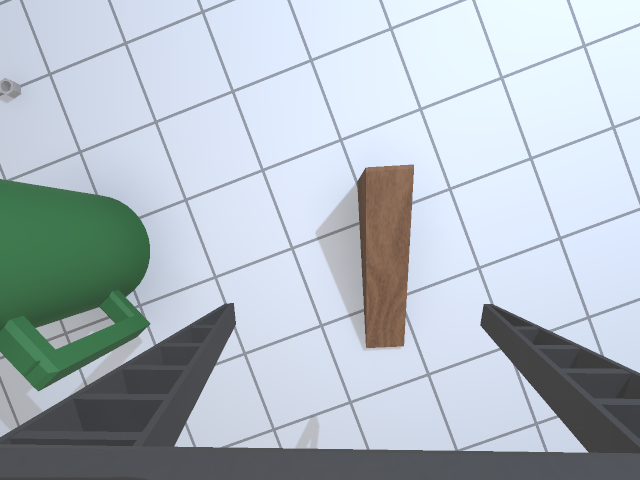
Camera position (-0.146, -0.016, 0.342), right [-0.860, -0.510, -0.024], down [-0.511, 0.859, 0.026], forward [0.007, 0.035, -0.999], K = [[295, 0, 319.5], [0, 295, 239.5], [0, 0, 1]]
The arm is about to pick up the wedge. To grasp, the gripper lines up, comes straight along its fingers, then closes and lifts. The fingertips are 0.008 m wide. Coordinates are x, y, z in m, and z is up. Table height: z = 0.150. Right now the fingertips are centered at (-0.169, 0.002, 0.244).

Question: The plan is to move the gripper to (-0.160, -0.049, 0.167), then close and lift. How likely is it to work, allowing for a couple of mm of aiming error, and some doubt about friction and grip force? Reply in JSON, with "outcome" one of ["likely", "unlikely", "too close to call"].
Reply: {"outcome": "likely"}
